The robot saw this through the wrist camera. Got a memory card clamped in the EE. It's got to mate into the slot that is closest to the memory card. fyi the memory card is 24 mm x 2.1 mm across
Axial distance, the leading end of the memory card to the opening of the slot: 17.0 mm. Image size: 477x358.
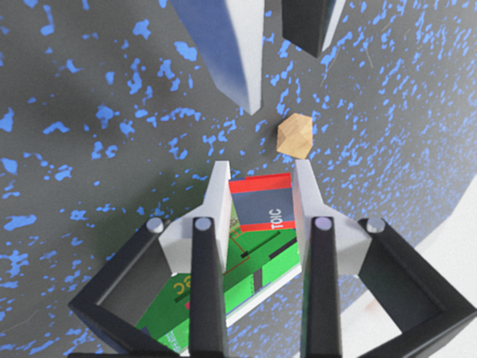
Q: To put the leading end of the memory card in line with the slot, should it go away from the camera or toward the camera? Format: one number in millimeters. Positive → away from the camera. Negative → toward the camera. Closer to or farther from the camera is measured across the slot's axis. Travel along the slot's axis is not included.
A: 3.8
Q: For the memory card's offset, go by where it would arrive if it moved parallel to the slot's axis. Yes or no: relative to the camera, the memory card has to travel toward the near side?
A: No
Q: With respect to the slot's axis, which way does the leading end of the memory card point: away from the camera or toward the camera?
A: Away
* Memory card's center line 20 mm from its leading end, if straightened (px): (268, 196)
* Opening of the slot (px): (261, 243)
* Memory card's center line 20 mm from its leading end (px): (262, 198)
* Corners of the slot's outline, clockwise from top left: (239, 255), (278, 230), (281, 233), (242, 258)
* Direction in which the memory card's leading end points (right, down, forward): [0.18, 0.71, 0.68]
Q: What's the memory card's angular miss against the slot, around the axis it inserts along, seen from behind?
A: 39 degrees clockwise
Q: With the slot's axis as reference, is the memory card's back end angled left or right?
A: Left
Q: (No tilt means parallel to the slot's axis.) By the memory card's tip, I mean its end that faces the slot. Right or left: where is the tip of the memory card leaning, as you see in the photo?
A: right
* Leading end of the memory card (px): (268, 228)
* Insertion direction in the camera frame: [0.07, 0.74, 0.67]
